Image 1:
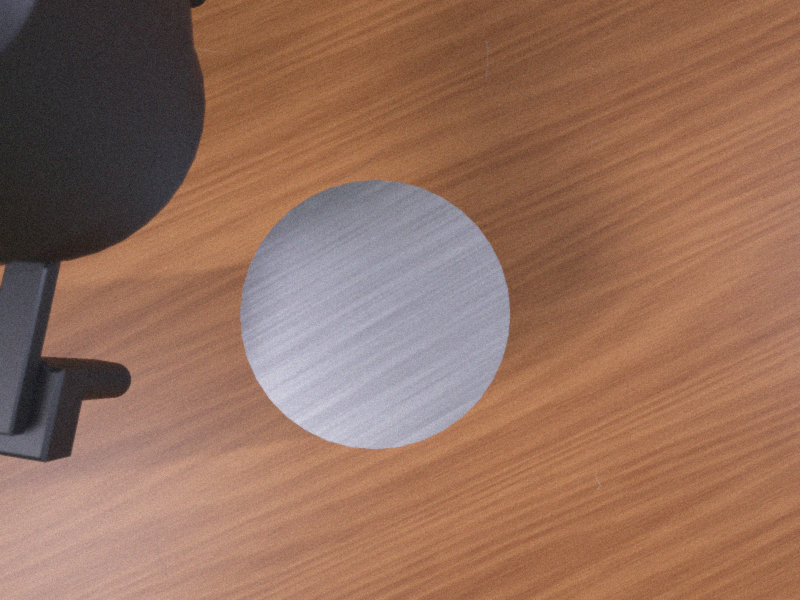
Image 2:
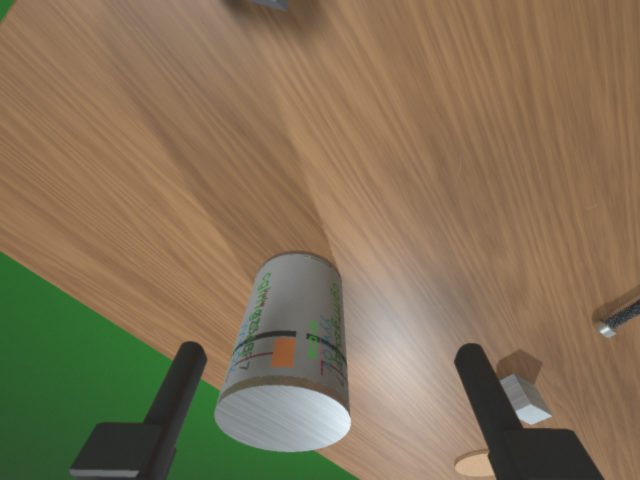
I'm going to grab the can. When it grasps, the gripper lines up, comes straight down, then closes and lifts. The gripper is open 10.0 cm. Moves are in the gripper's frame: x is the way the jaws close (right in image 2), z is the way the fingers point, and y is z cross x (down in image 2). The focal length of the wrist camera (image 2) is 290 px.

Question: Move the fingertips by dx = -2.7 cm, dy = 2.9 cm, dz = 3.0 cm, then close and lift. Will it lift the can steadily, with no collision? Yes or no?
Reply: No

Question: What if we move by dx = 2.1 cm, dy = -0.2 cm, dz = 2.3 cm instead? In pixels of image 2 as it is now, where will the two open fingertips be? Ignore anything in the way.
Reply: [265, 305] and [483, 306]

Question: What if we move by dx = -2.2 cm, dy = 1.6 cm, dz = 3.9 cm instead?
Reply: [198, 307] and [380, 308]

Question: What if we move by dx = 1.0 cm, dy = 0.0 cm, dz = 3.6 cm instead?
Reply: [249, 290] and [448, 290]

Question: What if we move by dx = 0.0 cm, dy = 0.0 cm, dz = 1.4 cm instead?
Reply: [217, 324] and [443, 325]
